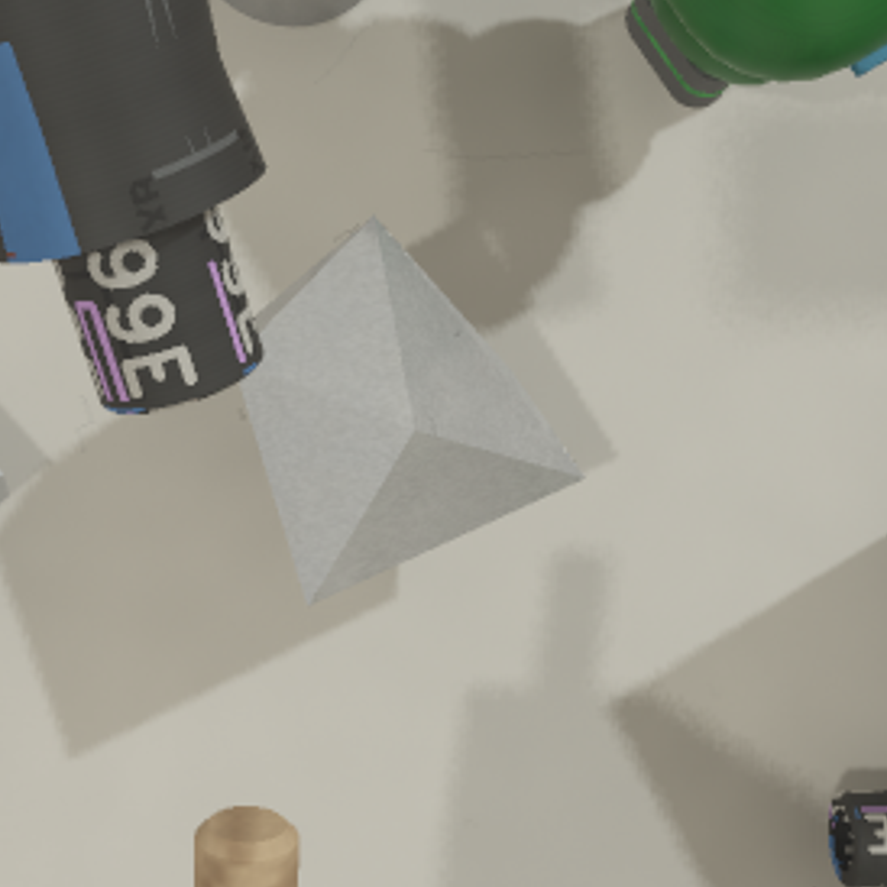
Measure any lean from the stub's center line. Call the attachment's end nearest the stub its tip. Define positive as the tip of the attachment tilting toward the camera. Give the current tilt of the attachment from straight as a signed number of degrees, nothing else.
-2.1

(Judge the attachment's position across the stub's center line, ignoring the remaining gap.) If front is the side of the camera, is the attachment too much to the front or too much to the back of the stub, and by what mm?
Too much to the back, 8.3 mm.

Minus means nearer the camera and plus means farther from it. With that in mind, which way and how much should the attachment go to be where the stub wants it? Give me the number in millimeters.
-8.3 mm

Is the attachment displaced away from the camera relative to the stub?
Yes

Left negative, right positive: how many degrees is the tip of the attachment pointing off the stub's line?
18.1°

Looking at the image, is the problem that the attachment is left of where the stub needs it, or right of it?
It's left of it.

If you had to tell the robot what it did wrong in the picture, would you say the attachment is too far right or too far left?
I'd say it's too far left.

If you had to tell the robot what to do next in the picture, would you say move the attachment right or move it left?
I'd say move it right.
